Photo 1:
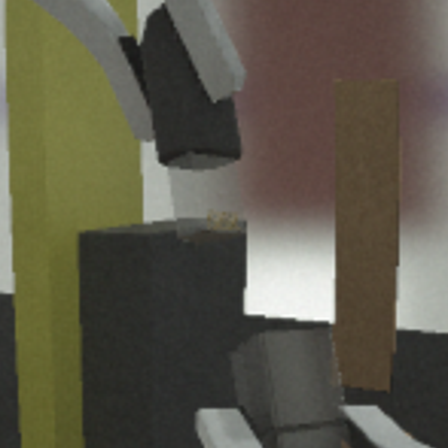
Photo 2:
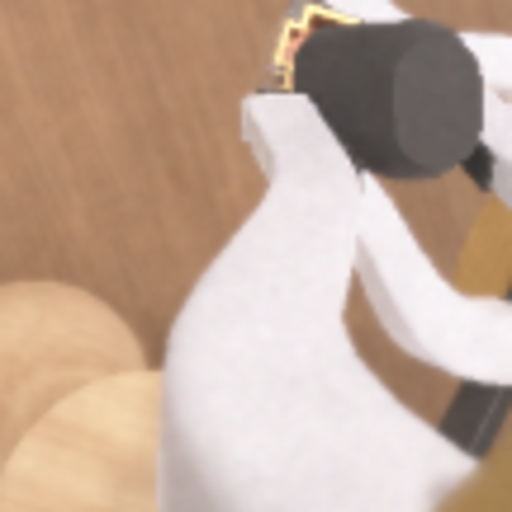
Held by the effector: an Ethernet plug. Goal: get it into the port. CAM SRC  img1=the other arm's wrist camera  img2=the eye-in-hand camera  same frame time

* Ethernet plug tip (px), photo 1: (212, 236)
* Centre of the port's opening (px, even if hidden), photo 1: (279, 342)
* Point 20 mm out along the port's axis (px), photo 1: (258, 238)
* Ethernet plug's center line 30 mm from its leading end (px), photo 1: (189, 87)
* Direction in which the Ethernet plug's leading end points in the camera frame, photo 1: [0.11, 0.99, -0.08]
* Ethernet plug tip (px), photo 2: (305, 89)
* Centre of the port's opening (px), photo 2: (320, 54)
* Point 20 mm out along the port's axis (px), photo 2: (338, 40)
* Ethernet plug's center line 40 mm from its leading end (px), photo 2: (417, 100)
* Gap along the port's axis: 22 mm
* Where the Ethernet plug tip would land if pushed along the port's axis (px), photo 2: (290, 98)
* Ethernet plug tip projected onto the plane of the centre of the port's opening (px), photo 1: (233, 348)

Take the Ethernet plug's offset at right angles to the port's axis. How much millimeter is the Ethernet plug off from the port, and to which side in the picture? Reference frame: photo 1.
8 mm to the left

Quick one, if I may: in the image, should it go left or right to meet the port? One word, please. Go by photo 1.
right

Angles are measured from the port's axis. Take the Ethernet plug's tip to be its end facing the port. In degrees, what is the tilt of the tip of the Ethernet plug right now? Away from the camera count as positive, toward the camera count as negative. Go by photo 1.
+11°

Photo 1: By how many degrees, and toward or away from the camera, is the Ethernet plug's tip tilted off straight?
11 degrees, away from the camera.

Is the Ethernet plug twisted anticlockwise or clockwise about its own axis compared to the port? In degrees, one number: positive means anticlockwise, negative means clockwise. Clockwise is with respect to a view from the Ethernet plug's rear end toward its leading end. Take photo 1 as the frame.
20

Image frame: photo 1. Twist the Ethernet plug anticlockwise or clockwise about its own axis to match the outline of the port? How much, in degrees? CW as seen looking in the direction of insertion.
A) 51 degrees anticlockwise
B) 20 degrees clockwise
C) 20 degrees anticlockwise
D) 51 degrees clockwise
B

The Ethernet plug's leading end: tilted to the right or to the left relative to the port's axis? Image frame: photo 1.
Left

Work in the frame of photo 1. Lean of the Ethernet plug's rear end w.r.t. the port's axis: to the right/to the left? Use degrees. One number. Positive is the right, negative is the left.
3

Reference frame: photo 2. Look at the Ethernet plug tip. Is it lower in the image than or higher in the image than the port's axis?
Lower

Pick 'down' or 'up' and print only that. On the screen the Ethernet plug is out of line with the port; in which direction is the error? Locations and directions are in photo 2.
down
